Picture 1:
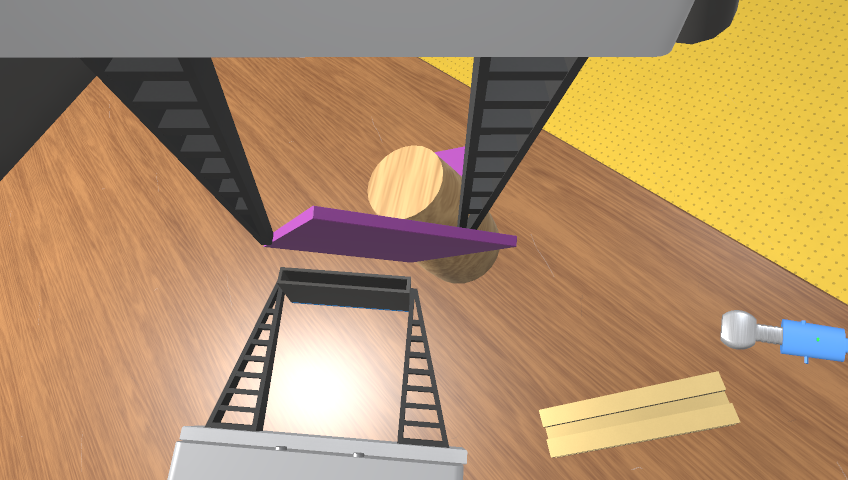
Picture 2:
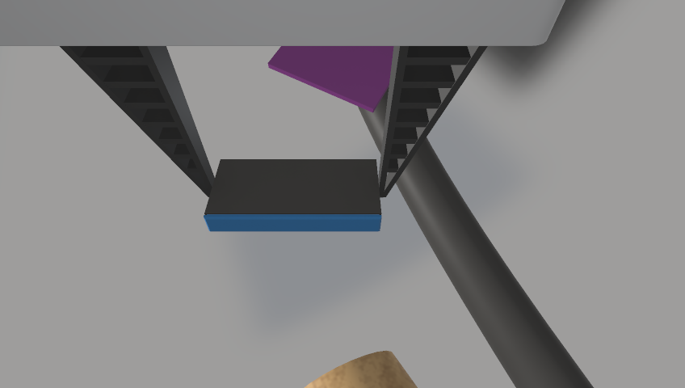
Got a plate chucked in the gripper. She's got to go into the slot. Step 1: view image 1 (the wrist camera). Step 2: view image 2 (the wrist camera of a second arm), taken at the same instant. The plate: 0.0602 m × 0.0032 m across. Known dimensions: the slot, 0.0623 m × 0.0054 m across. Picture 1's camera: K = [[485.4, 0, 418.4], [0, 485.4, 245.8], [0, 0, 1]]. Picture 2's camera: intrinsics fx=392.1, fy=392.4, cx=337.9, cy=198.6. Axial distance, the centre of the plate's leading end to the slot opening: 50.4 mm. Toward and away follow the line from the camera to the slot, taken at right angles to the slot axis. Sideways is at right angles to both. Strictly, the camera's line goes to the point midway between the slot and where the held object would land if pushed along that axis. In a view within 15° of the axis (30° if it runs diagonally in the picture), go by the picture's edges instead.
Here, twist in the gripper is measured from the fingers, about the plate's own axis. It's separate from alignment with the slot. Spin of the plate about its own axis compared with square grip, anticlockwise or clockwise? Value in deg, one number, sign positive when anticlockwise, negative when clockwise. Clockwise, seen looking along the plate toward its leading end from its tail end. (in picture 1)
-4

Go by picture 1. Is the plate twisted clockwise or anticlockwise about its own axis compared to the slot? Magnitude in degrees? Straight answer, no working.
5° anticlockwise

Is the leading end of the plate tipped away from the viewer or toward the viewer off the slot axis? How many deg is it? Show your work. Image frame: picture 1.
Leading end at x=342, y=251
50 mm back along its center line: x=393, y=237
If it were straight, that would be at x=319, y=182
The difference has a component of 62.4 px toward the viewer
At about 2.89 px/mm, that's 62.4 / 2.89 = 21.6 mm
Its tail end leans asin(21.6 / 50) = 26° that way, so its leading end points away from the viewer
Answer: 26° away

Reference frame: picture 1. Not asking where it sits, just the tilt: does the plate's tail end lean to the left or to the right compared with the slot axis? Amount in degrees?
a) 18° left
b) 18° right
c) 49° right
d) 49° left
b

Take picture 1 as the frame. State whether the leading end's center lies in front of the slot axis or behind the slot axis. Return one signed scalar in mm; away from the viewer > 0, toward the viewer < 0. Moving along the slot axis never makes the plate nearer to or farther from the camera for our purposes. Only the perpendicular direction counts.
-9.3

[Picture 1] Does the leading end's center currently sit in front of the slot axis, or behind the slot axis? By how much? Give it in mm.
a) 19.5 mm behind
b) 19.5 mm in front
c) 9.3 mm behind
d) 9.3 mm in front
d
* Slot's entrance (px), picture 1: x=344, y=279
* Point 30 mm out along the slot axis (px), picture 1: x=334, y=255
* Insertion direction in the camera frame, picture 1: [0.00, 0.42, 0.91]
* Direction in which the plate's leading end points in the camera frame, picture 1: [-0.45, 0.09, 0.89]
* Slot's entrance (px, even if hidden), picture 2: x=299, y=166
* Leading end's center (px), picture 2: x=319, y=87
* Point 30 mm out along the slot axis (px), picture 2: x=303, y=123
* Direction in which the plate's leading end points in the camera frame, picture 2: [-0.46, 0.80, -0.38]
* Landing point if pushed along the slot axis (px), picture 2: x=315, y=155
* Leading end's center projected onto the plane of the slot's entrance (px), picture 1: x=356, y=293

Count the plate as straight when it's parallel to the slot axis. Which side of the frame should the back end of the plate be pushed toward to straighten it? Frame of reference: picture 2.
Left

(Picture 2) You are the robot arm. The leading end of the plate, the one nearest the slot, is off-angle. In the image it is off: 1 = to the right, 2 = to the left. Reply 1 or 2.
2
